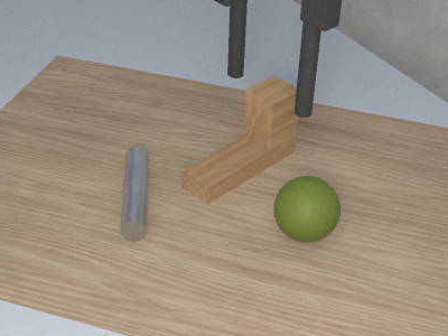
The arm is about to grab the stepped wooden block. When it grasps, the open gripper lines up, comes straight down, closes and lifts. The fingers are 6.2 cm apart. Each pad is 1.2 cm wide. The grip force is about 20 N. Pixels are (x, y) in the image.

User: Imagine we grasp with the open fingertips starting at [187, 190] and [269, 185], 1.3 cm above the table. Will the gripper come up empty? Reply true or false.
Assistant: true
